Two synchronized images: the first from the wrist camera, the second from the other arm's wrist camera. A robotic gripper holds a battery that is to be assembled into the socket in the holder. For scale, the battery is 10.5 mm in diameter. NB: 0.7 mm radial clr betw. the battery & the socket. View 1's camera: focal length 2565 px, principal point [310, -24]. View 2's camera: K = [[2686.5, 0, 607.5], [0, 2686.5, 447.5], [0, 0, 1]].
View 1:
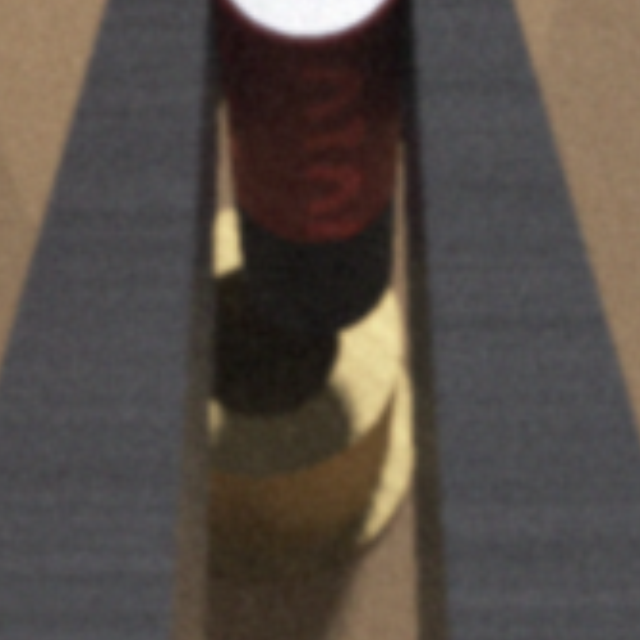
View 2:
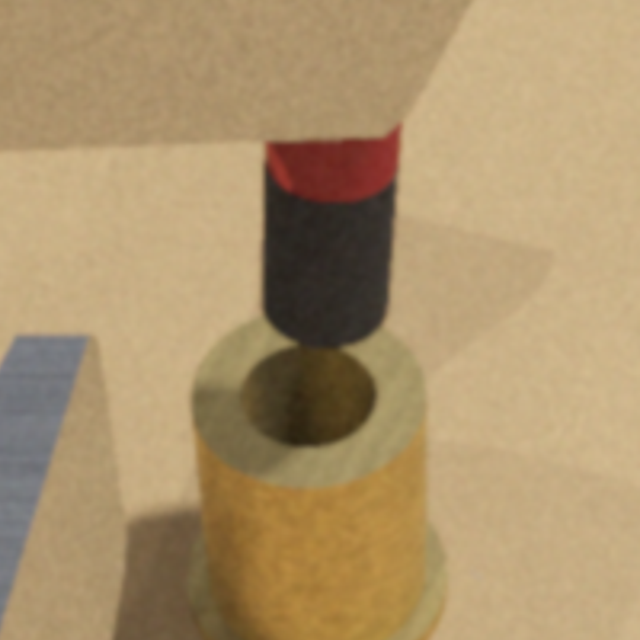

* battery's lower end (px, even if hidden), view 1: [317, 265]
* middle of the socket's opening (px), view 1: [261, 338]
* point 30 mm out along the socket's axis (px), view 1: [251, 202]
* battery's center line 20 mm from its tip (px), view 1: [313, 142]
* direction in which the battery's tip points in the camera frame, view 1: [0.01, 0.47, 0.88]
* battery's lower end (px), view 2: [324, 305]
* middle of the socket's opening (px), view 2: [309, 395]
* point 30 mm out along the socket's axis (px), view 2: [296, 149]
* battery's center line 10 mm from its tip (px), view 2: [329, 217]
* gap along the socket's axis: 1.59 cm
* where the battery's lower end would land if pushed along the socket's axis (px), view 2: [329, 428]
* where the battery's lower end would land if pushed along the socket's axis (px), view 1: [317, 333]
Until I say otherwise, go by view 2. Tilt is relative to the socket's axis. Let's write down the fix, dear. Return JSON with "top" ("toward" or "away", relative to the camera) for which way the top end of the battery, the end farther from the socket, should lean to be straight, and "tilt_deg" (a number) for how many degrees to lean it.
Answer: {"top": "toward", "tilt_deg": 2}
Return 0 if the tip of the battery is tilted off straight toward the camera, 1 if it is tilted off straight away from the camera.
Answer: 0
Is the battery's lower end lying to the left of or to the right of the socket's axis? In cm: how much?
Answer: right, 0.17 cm
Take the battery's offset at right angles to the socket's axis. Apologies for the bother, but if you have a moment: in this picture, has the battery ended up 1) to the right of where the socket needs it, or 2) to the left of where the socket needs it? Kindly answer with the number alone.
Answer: 1
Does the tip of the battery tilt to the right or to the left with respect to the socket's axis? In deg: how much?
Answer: left, 3 deg
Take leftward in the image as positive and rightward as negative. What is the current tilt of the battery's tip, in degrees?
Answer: 3°
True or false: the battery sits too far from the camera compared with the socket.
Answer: False
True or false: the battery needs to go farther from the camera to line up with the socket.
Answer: True
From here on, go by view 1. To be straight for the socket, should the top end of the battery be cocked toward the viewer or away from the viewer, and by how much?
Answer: Toward the viewer, 4°
